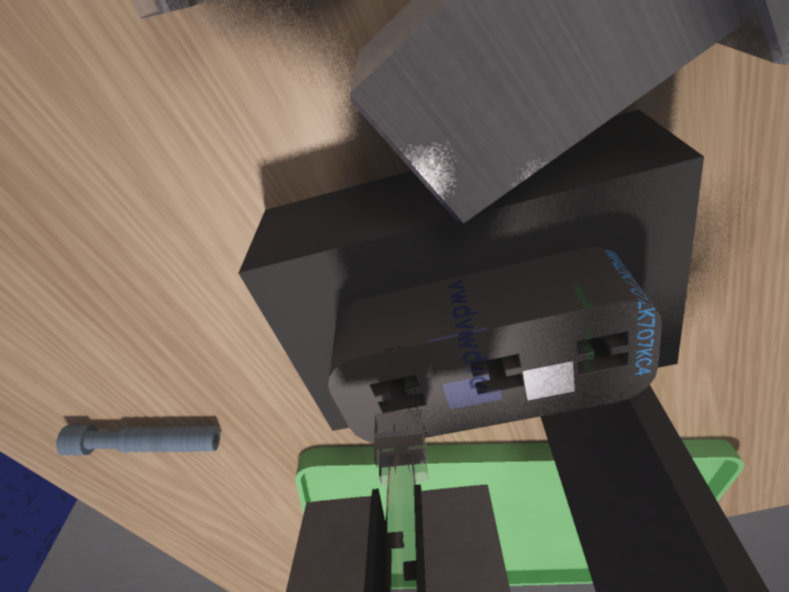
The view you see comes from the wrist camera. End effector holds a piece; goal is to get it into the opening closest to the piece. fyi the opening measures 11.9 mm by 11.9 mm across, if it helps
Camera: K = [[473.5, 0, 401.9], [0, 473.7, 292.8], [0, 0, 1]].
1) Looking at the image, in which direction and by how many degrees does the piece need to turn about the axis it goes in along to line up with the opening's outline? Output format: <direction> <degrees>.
counterclockwise 8

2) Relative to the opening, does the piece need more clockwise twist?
No.

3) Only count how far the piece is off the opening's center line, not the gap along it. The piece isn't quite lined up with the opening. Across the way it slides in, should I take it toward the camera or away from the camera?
toward

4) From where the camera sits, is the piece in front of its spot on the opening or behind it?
behind

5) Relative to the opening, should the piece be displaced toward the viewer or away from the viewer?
Toward the viewer

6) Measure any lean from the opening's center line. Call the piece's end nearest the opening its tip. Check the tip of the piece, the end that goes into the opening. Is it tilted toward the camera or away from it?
Away from it

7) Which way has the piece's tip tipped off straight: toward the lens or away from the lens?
Away from the lens, by 2°.

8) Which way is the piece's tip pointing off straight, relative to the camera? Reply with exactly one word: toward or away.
away
